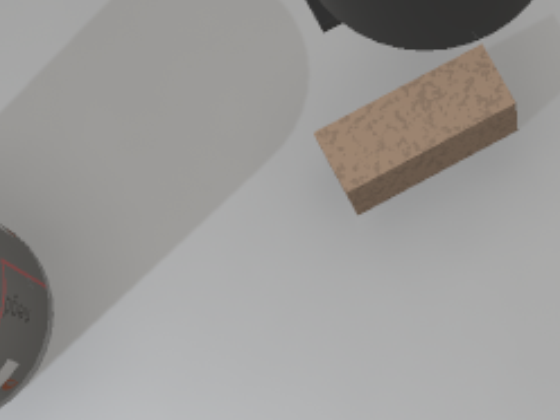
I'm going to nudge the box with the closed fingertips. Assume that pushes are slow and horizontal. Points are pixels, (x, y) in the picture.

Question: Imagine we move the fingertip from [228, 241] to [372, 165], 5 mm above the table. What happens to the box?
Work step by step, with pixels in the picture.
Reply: In the picture, it goes mostly right.
The center of mass is at [418, 131]. Projected to the push's height, it's at [421, 140].
The push's line passes through the center of mass.
Pushing right, through the center of mass, slides it with almost no turn.
Answer: It slides along with almost no turn.
